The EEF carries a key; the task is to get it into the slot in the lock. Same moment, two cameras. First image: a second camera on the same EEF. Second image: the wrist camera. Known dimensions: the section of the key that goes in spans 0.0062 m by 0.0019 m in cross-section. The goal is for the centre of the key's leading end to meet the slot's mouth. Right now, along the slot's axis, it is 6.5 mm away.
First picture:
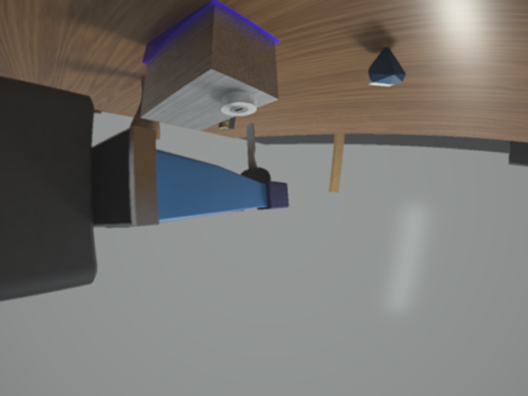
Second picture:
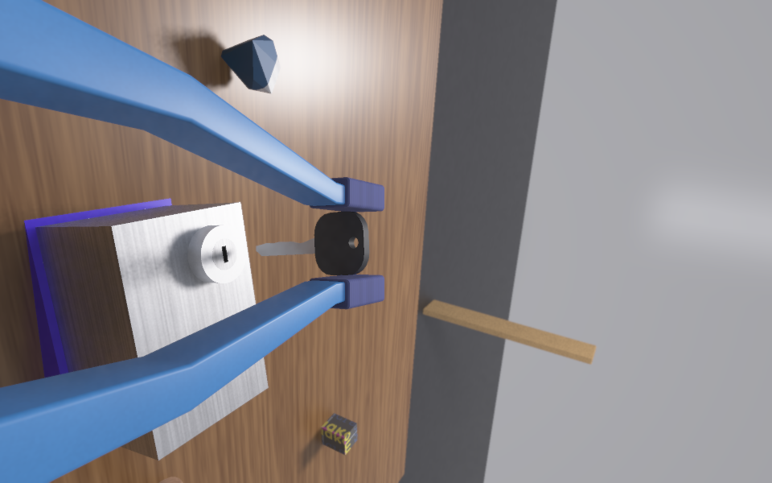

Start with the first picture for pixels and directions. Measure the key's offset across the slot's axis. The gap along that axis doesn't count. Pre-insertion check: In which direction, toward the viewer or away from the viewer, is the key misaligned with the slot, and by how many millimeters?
Away from the viewer, 8.1 mm
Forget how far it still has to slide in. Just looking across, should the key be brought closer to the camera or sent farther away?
closer
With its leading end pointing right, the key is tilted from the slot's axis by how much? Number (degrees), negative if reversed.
-1
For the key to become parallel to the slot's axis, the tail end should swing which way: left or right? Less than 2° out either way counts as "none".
none
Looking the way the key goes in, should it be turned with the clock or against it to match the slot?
Against it
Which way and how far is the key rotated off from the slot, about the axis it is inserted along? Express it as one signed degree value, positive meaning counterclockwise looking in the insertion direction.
-12°
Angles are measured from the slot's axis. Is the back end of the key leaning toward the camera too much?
Yes
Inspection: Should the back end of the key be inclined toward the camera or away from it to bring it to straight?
The back end should be inclined 5° away from the camera.
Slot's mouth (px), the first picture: (238, 109)
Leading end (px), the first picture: (251, 123)
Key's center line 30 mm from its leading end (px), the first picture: (253, 166)
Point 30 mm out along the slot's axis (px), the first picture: (239, 155)
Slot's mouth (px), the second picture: (224, 254)
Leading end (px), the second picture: (258, 248)
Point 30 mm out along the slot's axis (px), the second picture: (284, 256)
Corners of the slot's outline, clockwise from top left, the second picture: (221, 246), (225, 245), (228, 261), (224, 263)
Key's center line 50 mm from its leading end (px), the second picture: (359, 242)
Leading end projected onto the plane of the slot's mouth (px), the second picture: (246, 248)
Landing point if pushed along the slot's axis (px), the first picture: (250, 114)
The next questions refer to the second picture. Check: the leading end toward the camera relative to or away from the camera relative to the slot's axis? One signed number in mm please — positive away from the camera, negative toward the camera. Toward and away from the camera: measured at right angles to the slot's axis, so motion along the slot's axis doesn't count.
10.9
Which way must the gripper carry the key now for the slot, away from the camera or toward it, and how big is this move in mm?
Toward the camera, 10.9 mm.
